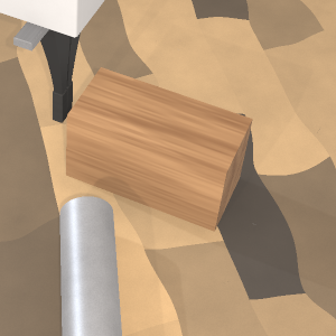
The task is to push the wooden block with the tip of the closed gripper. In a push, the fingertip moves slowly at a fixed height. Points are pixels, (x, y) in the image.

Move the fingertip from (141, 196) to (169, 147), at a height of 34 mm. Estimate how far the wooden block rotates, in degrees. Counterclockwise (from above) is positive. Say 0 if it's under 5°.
18
